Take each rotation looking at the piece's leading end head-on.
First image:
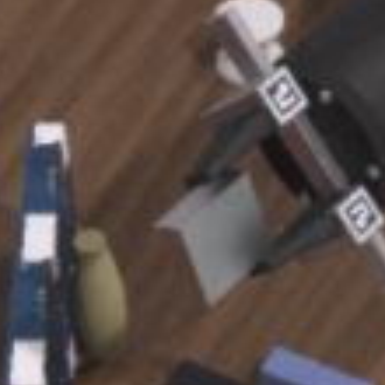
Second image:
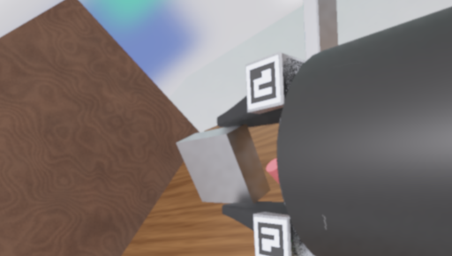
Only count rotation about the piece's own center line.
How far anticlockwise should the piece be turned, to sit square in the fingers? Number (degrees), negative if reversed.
24
